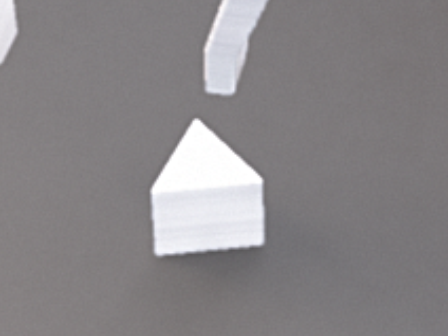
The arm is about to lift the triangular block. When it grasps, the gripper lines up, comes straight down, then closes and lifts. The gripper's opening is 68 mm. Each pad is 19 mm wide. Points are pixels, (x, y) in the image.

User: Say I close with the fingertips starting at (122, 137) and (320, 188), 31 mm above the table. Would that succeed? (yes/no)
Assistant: no
